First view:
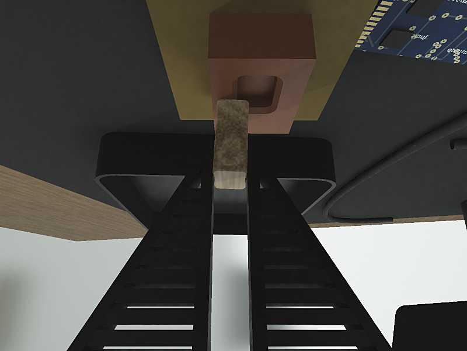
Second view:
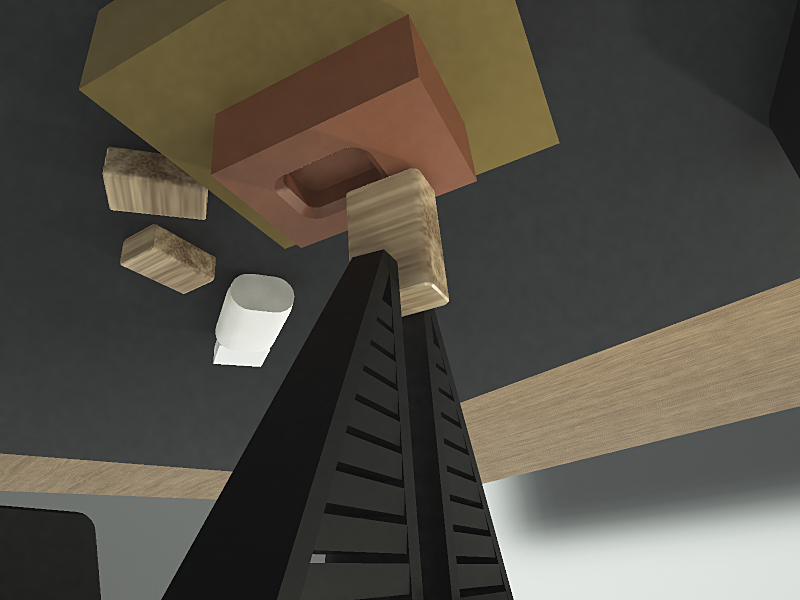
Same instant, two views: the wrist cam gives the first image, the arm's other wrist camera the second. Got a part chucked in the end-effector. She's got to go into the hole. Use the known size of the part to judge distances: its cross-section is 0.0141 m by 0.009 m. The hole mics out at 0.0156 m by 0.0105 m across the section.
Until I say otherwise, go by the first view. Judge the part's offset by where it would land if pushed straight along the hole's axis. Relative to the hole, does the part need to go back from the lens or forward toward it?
Forward toward the lens, 7.5 mm.

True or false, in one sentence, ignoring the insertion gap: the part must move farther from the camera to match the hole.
False, it must not move farther from the camera.

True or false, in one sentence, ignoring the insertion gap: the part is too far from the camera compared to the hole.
True, it is too far from the camera.

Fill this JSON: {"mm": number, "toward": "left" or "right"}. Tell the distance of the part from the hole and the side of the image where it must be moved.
{"mm": 6.8, "toward": "right"}

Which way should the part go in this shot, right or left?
It should go right.

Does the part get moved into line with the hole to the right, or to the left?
right

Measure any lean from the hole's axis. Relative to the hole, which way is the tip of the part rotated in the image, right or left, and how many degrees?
Right, 1.9 degrees

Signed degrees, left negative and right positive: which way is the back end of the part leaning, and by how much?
-1.9°

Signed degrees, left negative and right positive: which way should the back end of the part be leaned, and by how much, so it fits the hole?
+1.9°

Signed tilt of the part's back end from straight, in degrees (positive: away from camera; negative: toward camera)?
-1.9°
